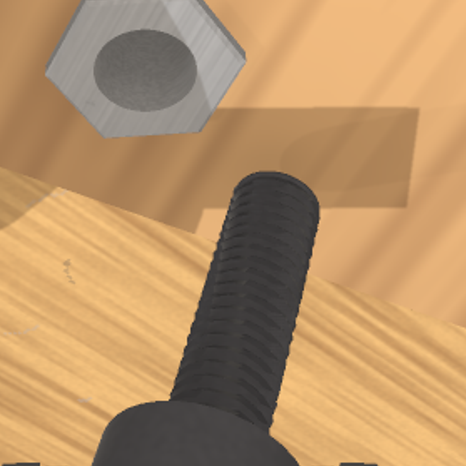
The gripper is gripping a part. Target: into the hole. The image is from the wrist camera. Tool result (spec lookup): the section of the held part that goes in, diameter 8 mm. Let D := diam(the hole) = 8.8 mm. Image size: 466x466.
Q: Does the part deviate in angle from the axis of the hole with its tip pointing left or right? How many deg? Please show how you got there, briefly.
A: Tip at (277, 202)
20 mm back along its center line: (226, 389)
If it were straight, that would be at (302, 395)
The difference has a component of 75.2 px left
At about 13.42 px/mm, that's 75.2 / 13.42 = 5.6 mm
Its rear end leans asin(5.6 / 20) = 16° that way, so its tip points right
Final answer: 16° right

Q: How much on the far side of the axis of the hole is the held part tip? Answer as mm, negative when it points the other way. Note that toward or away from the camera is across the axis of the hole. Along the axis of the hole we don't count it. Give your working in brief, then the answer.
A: Tip at (277, 202), hole at (145, 71)
Gap along the axis ≈ 2.6 mm
Pushed straight in, it lands at (274, 181)
Its miss has a component of 118.6 px away from the camera
Scale that way ≈ 8.78 px/mm
Offset = 118.6 / 8.78 = 13.5 mm
Final answer: 13.5

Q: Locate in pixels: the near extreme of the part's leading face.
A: (275, 169)

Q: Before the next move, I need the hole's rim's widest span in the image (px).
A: 103

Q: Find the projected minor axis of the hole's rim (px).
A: 82

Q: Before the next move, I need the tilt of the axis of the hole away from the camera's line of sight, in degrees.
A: 38

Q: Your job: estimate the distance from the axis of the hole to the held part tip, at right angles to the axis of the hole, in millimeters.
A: 17.1
